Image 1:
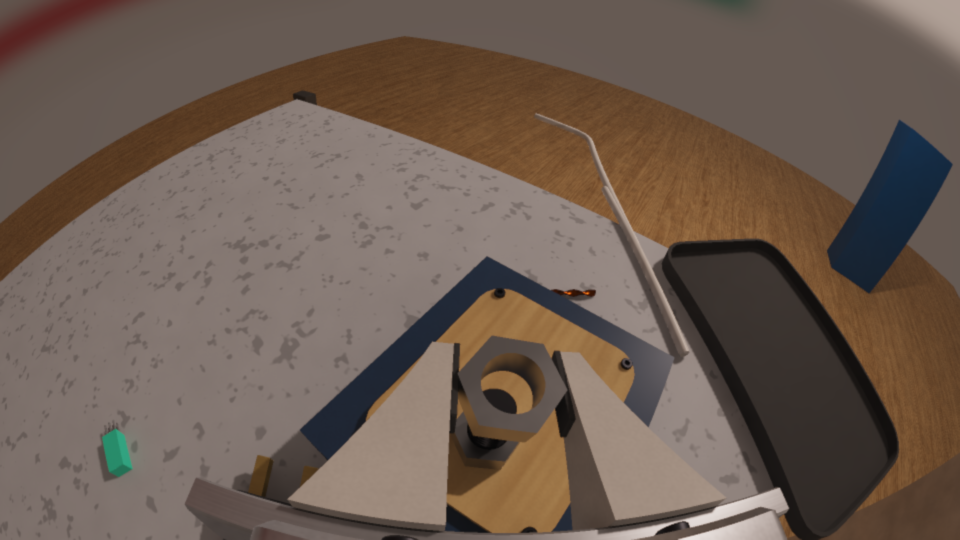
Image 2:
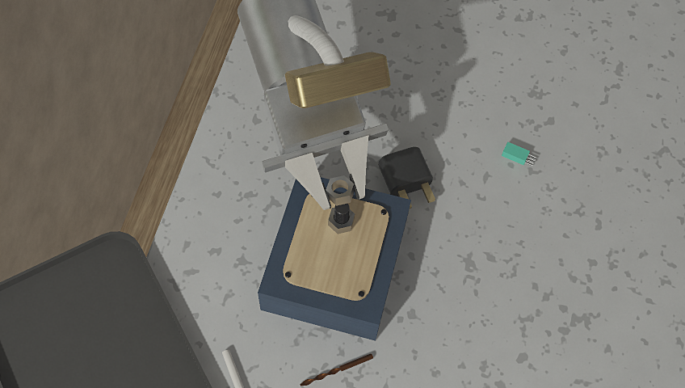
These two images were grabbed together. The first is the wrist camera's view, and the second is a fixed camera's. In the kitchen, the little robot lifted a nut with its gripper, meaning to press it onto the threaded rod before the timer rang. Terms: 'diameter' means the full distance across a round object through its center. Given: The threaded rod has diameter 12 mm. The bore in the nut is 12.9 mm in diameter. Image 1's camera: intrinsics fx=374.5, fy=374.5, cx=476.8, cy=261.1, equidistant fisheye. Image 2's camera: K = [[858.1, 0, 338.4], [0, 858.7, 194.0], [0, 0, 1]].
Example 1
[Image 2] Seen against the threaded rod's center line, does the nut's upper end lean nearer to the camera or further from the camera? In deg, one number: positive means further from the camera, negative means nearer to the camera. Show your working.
If it were straight, the nut would be seen about 27° from end-on
It's seen about 34° from end-on
Its upper end leans 34 - 27 = 7° further from the camera, so its lower end points nearer to the camera
=> 7
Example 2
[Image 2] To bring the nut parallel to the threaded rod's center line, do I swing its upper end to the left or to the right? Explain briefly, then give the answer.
Lower end at [340, 194]
10 mm back along its center line: [339, 187]
If it were straight, that would be at [341, 188]
The difference has a component of 1.2 px to the left
At about 1.31 px/mm, that's 1.2 / 1.31 = 0.9 mm
Its upper end leans asin(0.9 / 10) = 5° that way, so its lower end points to the right
=> right
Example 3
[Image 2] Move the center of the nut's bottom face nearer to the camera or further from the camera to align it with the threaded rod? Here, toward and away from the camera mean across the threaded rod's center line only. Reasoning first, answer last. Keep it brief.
Image 2: lower end at [340, 194], threaded rod at [342, 207]
Image 1: lower end at [504, 397], threaded rod at [495, 407]
Let g be the gap along the axis, d the offset away from image 2's camera, and s the offset to the right in image 2
s ≈ -1.8 mm
In image 2 it looks 10.0 mm out along the axis: 0.45 g + 0.89 d = 10.0
In image 1 it looks 2.5 mm out along the axis: 0.42 g - 0.9 d + 0.12 s = 2.5
Solving: g = 14.7 mm, d = 3.8 mm
=> nearer
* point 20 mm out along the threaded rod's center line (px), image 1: [506, 369]
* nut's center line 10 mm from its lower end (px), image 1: [513, 382]
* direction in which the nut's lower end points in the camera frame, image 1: [-0.12, 0.61, 0.78]
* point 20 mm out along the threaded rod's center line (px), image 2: [343, 195]
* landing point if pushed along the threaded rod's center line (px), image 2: [340, 202]
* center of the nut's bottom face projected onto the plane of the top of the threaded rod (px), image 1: [496, 422]
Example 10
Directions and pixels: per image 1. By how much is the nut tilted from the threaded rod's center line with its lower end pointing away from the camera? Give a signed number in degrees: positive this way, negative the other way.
7
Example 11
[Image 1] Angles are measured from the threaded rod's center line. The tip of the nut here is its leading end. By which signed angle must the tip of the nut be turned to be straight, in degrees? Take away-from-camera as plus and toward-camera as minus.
-7°
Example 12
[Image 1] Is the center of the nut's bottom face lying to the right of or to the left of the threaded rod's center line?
right
